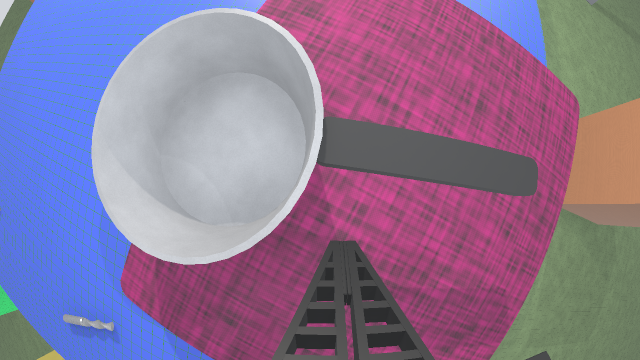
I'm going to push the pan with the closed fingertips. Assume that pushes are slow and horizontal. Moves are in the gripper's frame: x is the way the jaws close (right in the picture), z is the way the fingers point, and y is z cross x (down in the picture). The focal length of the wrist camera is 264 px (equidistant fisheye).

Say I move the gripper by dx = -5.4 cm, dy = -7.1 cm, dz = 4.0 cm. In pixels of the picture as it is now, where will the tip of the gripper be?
[238, 83]

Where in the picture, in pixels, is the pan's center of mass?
[224, 140]

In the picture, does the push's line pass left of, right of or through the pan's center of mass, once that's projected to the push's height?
Right of it

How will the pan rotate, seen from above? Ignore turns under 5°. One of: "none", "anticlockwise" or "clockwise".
anticlockwise

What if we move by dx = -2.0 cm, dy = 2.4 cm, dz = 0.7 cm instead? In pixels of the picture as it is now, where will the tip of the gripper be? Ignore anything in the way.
[303, 270]

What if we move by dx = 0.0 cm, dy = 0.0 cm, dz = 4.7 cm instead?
[337, 197]

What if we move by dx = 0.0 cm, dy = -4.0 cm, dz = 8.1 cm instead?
[337, 122]

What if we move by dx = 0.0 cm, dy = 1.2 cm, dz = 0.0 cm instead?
[341, 264]

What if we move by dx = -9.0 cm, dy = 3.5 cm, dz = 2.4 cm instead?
[201, 256]

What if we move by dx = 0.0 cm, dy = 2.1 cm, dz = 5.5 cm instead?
[336, 218]

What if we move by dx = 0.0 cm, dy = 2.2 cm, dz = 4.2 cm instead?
[336, 231]

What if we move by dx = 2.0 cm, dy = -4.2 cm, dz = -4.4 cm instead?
[437, 228]
